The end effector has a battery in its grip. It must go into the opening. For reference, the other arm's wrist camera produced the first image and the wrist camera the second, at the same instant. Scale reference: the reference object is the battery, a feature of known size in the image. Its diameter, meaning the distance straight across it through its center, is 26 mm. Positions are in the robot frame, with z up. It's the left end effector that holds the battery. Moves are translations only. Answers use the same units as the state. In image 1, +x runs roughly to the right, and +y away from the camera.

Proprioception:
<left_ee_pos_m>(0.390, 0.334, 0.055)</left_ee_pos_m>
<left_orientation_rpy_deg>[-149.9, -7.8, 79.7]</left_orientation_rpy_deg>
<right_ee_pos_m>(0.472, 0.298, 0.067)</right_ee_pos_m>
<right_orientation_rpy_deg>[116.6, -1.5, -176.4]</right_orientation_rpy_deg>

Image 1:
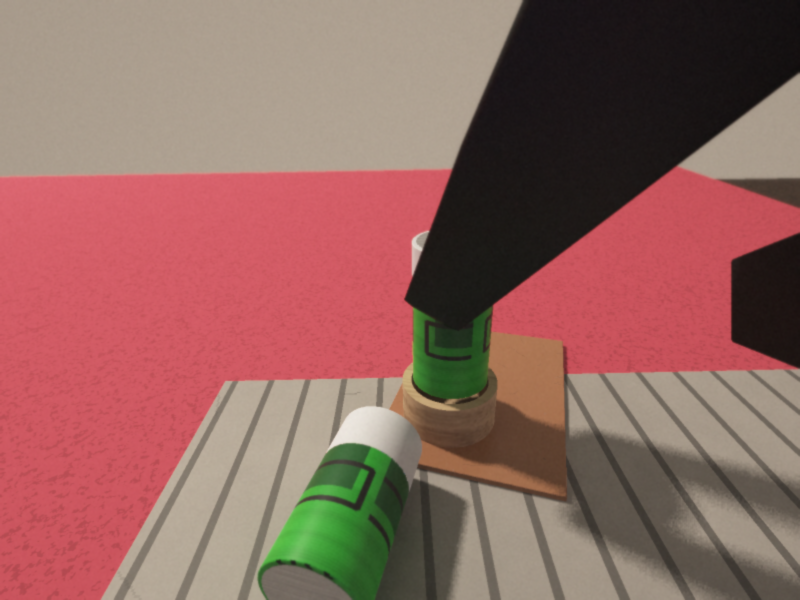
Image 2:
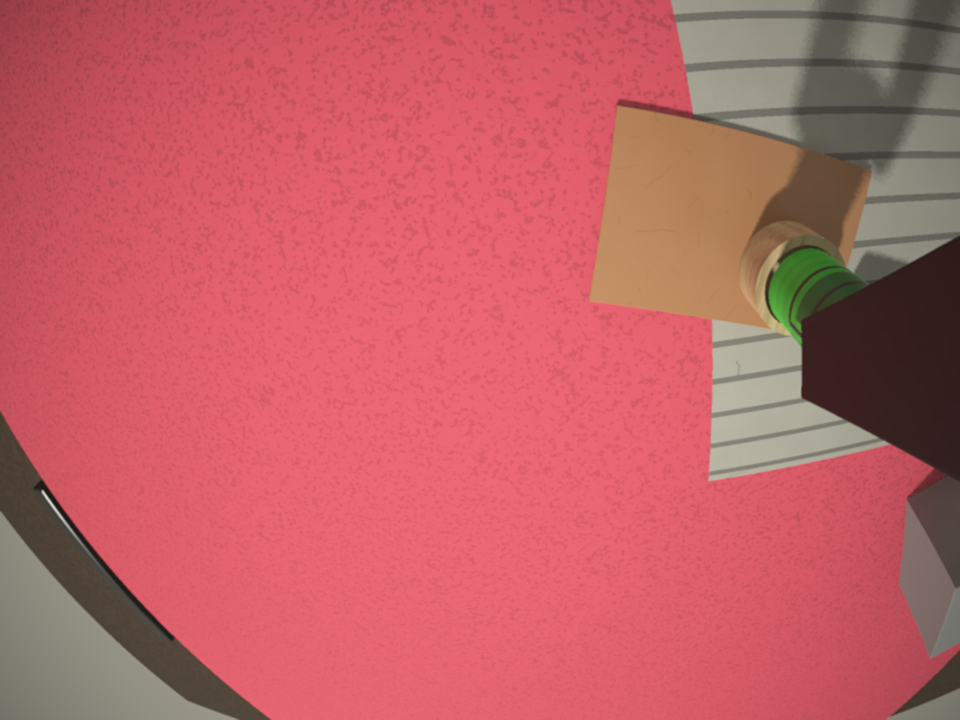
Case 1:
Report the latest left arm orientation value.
[-149.9, -7.8, 79.7]
